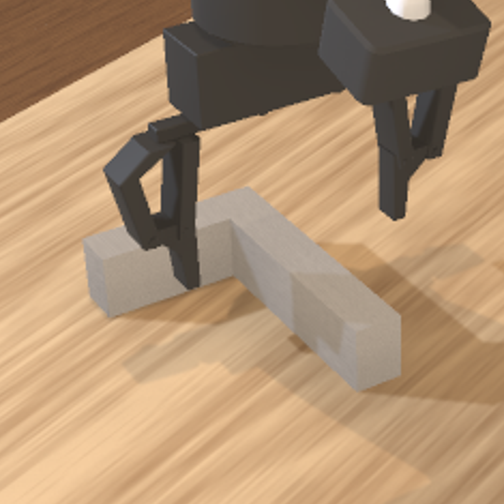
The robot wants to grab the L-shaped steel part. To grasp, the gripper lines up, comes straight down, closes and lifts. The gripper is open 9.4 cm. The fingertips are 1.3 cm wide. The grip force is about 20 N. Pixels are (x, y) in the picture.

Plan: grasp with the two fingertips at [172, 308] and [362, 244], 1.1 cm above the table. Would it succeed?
Yes.
